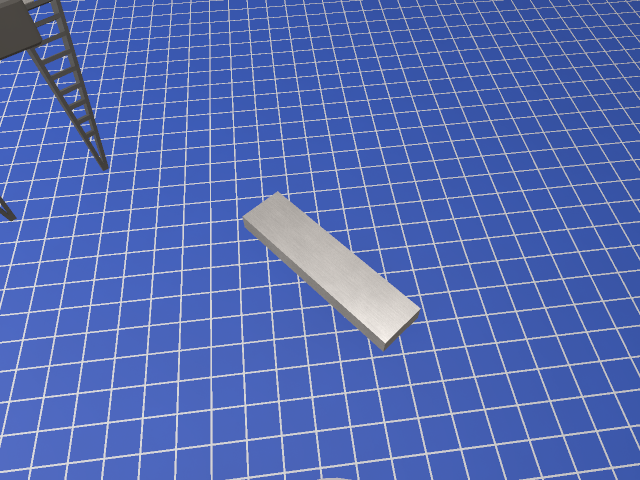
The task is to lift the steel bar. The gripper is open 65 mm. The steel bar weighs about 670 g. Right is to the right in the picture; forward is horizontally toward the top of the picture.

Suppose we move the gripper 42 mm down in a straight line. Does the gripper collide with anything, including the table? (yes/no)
no
